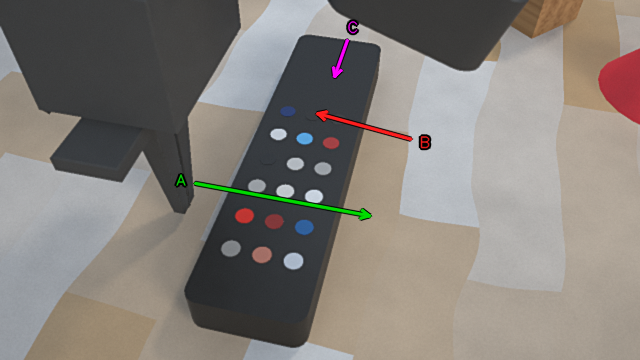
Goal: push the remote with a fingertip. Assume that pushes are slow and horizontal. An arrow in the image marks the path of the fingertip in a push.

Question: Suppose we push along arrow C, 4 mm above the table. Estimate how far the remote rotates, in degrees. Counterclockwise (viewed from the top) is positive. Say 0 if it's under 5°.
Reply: 0
